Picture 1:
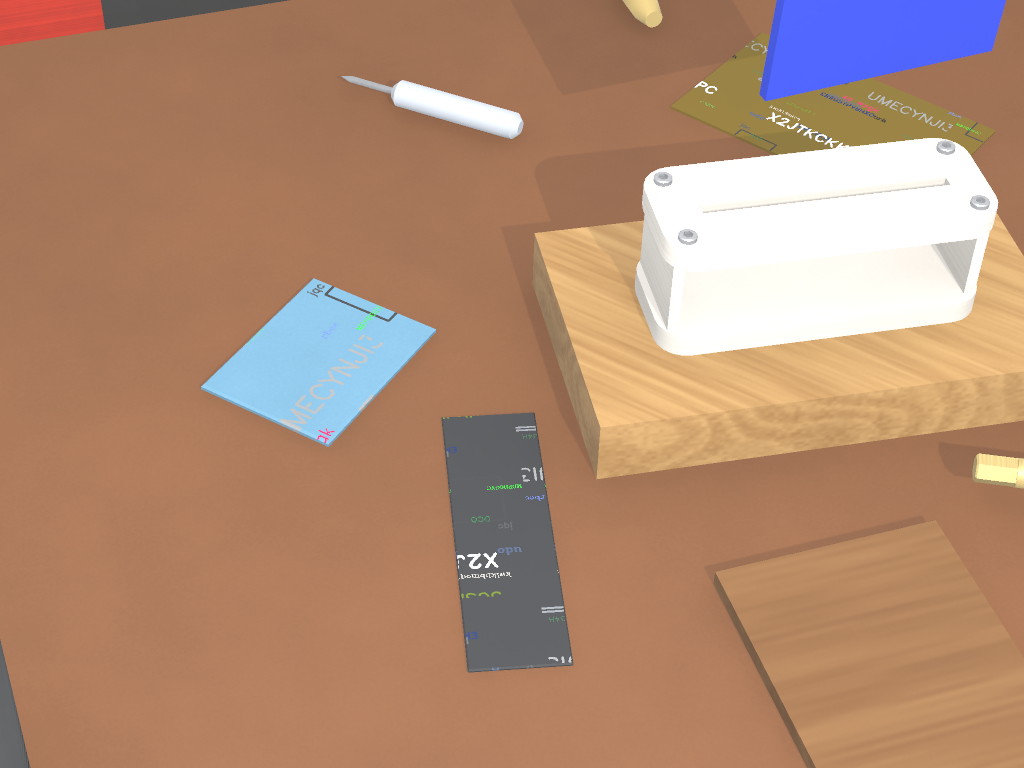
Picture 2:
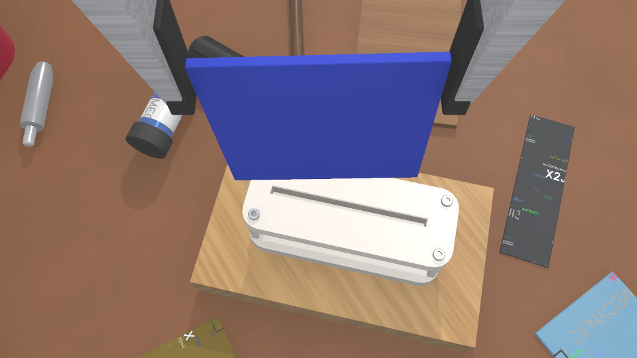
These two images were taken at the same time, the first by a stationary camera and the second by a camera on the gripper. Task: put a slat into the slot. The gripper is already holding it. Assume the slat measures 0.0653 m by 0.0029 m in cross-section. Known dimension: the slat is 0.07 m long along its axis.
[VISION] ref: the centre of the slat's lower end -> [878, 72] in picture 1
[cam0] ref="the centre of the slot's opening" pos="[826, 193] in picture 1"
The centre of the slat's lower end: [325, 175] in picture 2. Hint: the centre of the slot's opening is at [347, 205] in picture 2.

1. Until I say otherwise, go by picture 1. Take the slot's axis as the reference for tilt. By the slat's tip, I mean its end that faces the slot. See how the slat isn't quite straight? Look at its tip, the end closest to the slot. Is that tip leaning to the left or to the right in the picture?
Left
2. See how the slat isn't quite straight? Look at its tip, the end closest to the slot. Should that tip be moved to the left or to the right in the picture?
Right
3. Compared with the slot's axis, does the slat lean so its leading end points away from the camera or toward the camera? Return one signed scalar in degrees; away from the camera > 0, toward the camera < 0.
-1
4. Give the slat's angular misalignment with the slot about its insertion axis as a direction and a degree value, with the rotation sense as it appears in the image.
anticlockwise 13 deg
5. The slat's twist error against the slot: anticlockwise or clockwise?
The twist error is anticlockwise.
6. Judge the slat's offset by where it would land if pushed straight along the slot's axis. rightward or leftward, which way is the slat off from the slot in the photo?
rightward
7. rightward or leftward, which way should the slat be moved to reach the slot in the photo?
leftward
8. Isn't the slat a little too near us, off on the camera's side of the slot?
No
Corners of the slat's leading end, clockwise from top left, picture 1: [759, 95], [984, 45], [991, 51], [765, 101]
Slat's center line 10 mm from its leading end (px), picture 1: [886, 37]
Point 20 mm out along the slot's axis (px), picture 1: [837, 129]
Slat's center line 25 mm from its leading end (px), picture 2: [323, 143]
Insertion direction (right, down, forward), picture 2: [0.00, 0.39, 0.92]
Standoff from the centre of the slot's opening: 34 mm
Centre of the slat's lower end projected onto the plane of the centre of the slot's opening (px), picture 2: [324, 207]
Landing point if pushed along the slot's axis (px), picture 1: [857, 183]
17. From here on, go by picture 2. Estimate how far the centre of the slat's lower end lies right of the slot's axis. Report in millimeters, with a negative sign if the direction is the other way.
-10
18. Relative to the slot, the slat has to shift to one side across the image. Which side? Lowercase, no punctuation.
right
